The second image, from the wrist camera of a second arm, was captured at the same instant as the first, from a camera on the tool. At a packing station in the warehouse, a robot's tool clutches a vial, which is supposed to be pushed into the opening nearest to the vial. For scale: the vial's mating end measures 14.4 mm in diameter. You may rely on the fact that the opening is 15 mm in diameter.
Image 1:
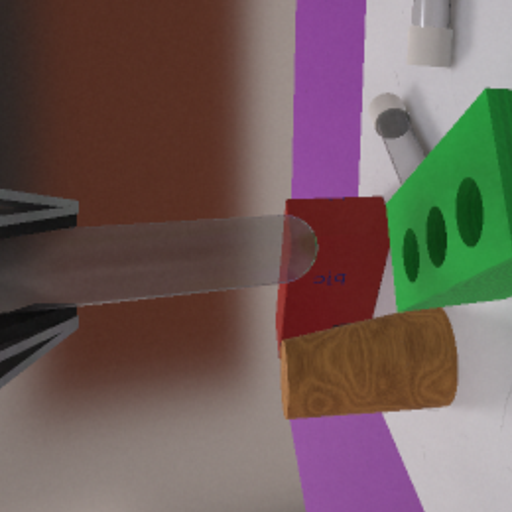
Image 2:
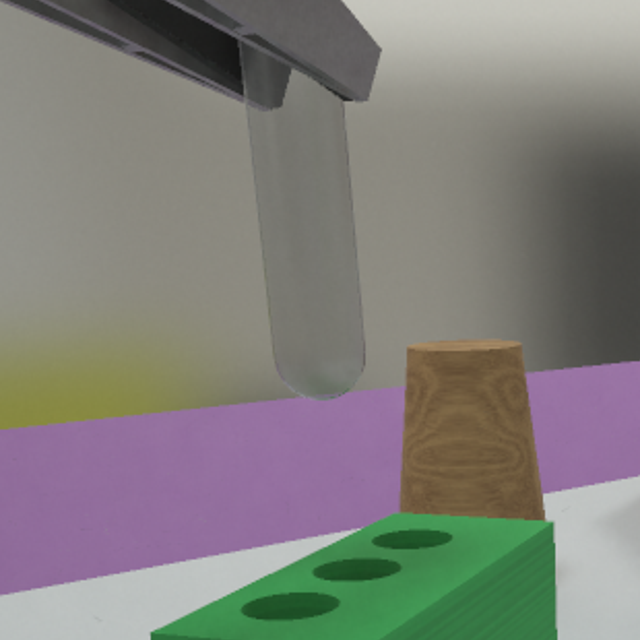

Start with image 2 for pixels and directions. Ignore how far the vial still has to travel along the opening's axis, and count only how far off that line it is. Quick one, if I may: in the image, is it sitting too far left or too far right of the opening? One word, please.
left
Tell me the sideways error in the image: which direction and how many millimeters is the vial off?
Left, 3.2 mm
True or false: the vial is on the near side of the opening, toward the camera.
True
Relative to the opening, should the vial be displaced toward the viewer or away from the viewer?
Away from the viewer
